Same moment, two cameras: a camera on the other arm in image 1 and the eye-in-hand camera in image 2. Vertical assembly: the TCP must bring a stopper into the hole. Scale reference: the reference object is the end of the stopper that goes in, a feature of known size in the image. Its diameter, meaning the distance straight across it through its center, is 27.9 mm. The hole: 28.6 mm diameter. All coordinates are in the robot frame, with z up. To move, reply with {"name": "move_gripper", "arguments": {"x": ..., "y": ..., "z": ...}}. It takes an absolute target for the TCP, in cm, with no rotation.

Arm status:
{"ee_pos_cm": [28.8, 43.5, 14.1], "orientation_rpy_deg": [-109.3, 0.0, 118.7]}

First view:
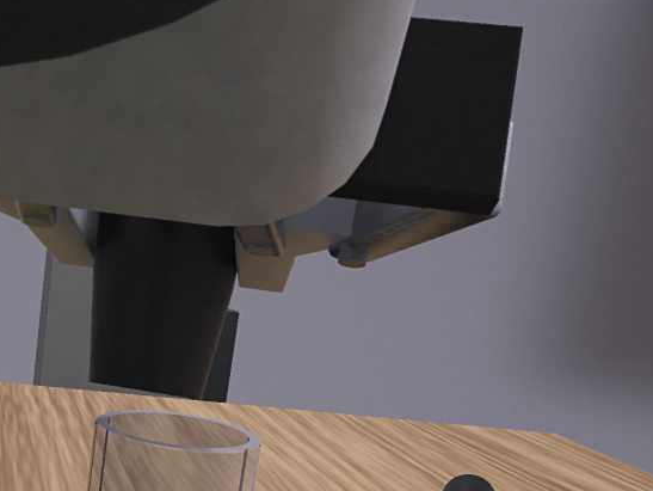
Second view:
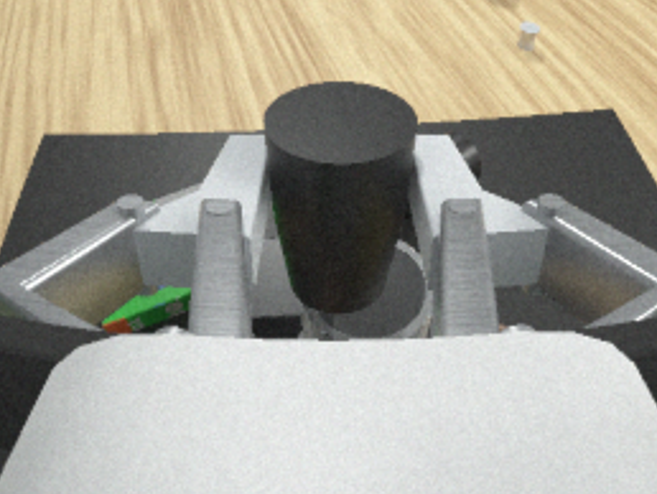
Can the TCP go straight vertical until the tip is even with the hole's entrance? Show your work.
Now at [28.8, 43.5, 14.1]
Move by [0.0, 0.0, -0.7]
x: 28.8 + 0.0 = 28.8
y: 43.5 + 0.0 = 43.5
z: 14.1 - 0.7 = 13.4
Answer: {"name": "move_gripper", "arguments": {"x": 28.8, "y": 43.5, "z": 13.4}}
